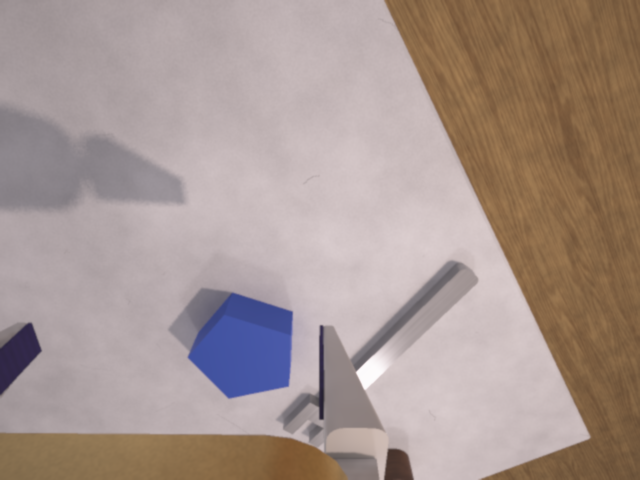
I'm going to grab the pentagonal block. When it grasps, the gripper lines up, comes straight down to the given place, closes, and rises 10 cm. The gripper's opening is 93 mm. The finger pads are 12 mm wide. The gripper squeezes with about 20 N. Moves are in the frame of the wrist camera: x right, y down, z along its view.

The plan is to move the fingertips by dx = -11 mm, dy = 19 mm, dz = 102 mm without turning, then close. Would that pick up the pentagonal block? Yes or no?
Yes
